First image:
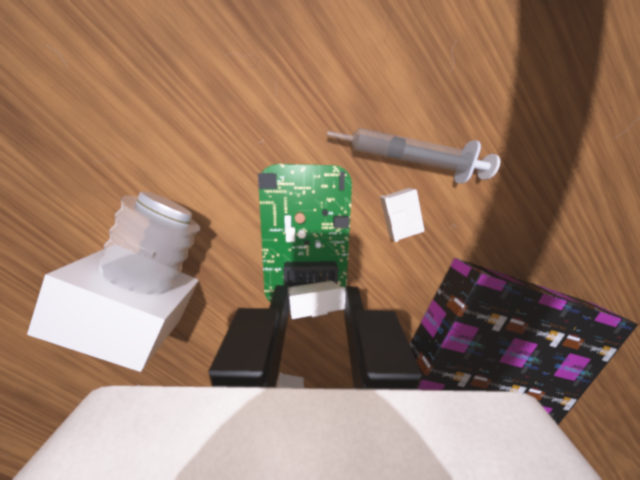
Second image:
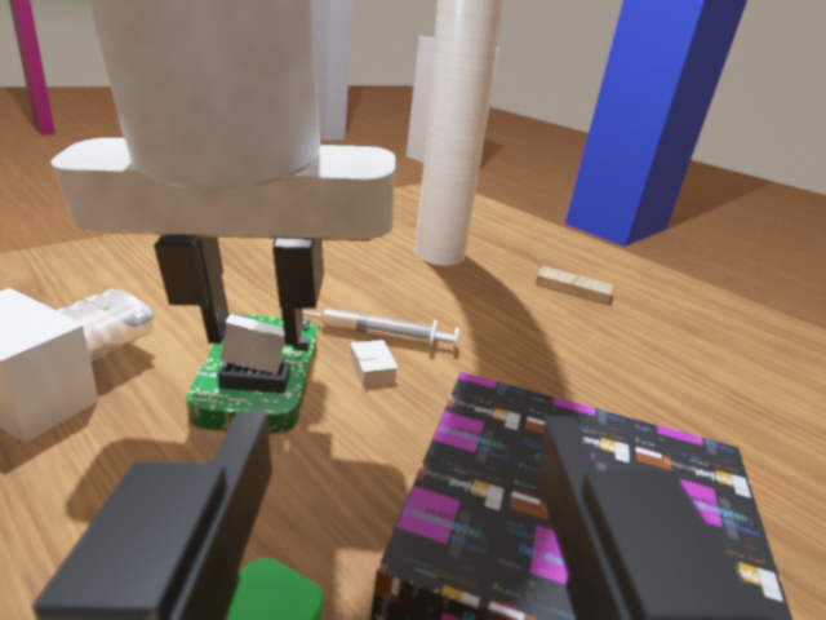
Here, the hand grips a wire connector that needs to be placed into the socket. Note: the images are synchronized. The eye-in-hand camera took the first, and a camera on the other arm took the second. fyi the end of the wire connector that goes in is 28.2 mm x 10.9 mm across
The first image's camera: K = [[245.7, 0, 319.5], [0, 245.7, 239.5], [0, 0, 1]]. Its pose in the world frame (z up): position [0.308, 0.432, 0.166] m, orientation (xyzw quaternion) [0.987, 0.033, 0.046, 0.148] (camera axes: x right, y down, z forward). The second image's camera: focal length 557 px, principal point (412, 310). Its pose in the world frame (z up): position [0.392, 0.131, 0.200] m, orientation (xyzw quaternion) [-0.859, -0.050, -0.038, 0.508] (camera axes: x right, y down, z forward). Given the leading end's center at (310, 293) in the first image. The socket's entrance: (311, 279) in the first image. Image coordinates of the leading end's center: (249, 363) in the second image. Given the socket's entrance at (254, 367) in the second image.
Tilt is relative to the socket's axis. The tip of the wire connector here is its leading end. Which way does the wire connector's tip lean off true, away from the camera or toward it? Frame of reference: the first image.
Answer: Away
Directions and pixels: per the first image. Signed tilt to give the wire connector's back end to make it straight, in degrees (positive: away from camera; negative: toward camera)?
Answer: +14°
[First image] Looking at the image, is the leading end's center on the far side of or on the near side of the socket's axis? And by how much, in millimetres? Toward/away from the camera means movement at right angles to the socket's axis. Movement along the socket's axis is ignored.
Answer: 6 mm to the far side
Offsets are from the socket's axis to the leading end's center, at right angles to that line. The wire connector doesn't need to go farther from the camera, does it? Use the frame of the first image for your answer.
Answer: No, it doesn't.
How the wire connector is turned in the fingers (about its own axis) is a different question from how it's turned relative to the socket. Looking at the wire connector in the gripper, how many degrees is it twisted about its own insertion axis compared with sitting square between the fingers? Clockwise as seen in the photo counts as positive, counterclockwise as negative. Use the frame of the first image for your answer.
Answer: -6°
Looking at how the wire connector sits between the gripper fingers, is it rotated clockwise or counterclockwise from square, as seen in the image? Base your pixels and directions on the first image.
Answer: Counterclockwise
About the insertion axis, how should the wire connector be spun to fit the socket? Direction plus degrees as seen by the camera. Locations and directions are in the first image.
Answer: CW 3°
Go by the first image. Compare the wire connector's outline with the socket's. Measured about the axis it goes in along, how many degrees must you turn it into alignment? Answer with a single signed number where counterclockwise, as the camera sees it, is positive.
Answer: -3 degrees
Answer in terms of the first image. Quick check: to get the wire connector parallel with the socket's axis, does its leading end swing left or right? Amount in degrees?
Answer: 12° right
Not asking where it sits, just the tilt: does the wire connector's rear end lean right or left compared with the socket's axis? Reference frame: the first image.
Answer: Right
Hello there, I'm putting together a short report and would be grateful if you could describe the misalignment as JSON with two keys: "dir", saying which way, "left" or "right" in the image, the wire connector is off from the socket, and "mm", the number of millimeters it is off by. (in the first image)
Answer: {"dir": "left", "mm": 1}
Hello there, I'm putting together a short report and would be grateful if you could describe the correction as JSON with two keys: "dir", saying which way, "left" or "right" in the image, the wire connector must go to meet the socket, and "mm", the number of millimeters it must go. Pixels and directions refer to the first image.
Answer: {"dir": "right", "mm": 1}
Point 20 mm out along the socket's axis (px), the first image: (312, 295)
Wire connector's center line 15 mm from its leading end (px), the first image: (316, 300)
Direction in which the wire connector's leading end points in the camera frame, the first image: [-0.27, -0.04, 0.96]
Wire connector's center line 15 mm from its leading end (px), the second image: (256, 335)
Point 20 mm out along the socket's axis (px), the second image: (253, 334)
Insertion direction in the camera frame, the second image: [-0.12, 0.87, 0.48]
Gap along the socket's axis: 7 mm
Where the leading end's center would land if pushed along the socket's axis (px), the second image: (250, 374)
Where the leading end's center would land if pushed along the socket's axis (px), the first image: (309, 287)
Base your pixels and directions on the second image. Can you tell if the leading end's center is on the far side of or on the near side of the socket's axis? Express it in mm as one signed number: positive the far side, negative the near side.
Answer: -6
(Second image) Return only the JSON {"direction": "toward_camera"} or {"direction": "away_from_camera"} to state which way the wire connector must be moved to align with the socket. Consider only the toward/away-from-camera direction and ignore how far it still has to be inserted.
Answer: {"direction": "away_from_camera"}
